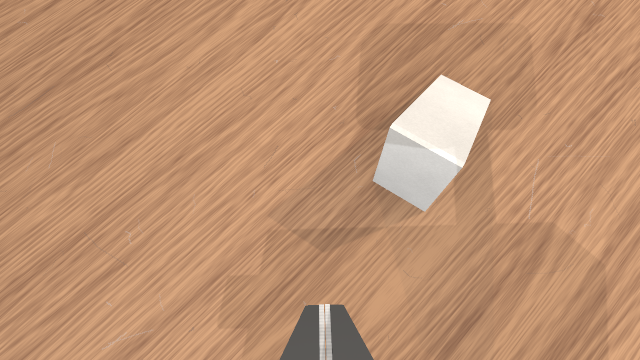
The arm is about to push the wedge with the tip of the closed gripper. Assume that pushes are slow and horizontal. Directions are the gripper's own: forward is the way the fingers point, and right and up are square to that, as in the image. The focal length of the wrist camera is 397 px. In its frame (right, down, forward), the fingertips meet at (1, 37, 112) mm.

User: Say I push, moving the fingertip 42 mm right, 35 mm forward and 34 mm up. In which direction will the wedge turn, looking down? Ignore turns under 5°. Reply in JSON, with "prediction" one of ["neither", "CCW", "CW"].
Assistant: {"prediction": "CCW"}

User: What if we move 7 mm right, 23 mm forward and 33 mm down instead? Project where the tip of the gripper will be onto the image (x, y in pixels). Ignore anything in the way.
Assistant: (345, 332)
